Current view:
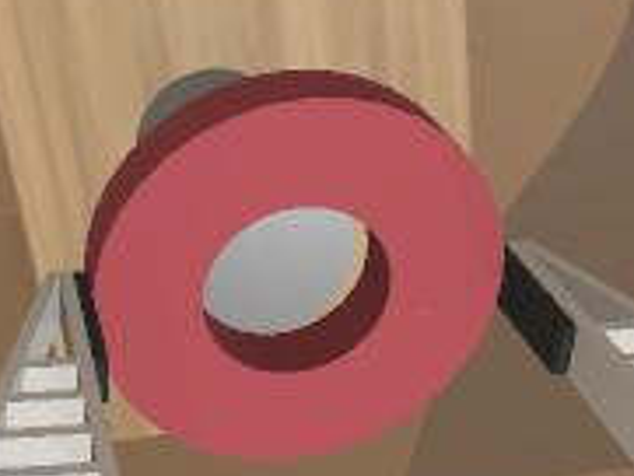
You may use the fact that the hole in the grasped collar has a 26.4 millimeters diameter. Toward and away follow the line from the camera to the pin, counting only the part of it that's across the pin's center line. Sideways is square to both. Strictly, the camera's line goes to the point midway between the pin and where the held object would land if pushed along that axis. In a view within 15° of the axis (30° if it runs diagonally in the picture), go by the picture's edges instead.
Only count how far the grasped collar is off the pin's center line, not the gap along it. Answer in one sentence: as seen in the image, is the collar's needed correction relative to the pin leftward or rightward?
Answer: Its needed correction is leftward.
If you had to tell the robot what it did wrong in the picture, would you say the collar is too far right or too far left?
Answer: I'd say it's too far right.
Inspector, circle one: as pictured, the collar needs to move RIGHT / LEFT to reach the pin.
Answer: Left
